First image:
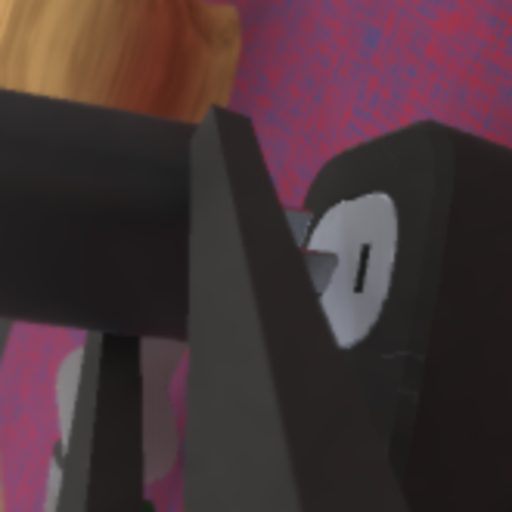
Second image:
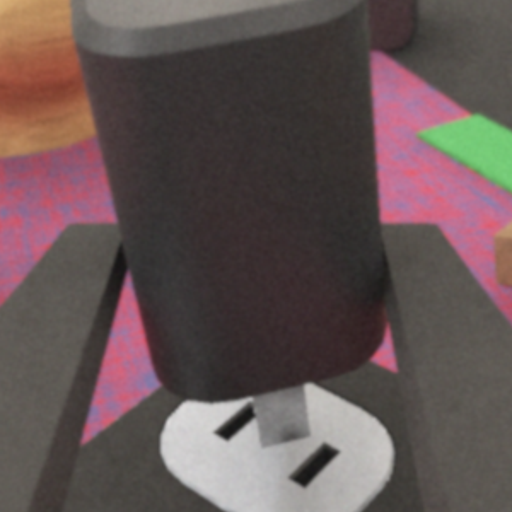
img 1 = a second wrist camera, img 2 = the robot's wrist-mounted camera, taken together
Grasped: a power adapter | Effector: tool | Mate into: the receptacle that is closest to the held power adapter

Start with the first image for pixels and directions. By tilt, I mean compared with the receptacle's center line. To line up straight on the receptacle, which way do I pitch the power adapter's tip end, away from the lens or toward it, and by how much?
Toward the lens, 2°
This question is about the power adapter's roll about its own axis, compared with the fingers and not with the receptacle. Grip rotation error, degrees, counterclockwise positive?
+12°
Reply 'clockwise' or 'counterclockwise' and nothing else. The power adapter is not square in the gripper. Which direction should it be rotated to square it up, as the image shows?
clockwise
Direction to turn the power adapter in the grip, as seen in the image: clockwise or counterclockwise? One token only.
clockwise
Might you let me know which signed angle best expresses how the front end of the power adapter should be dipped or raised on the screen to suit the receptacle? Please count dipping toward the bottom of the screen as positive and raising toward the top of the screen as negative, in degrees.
+6°
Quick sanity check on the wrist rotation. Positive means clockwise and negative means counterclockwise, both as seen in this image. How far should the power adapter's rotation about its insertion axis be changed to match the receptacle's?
-39°
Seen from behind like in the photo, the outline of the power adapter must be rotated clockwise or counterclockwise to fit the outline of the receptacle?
counterclockwise
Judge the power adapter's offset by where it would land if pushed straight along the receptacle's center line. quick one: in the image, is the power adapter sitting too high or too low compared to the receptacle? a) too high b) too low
a
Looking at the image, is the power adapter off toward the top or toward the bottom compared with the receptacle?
It's off toward the top of the image.
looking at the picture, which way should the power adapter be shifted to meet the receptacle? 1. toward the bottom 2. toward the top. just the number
1
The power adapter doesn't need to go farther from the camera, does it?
No, it doesn't.
